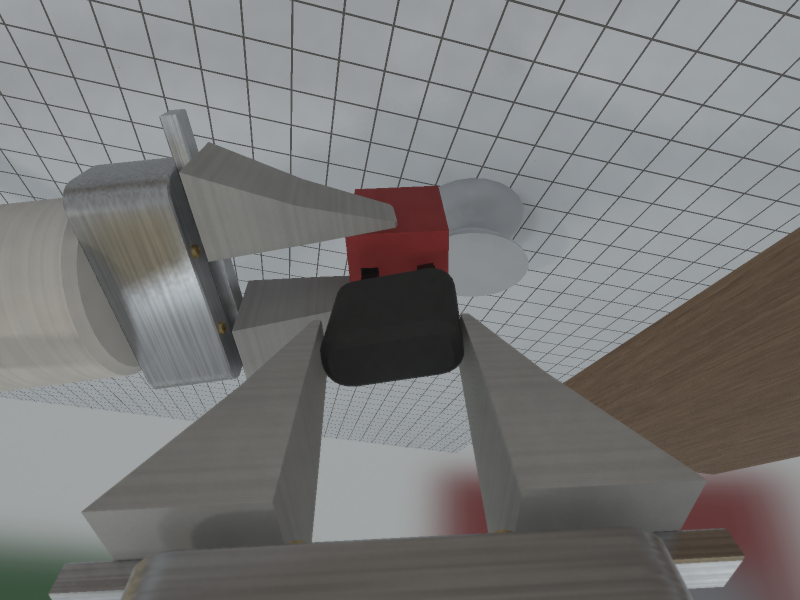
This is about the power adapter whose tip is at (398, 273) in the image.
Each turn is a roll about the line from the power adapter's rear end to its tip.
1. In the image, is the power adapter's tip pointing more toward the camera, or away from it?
away

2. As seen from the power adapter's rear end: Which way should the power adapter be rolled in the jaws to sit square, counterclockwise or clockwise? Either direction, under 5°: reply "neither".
clockwise

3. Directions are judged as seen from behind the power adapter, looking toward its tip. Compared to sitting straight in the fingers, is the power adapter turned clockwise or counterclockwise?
counterclockwise
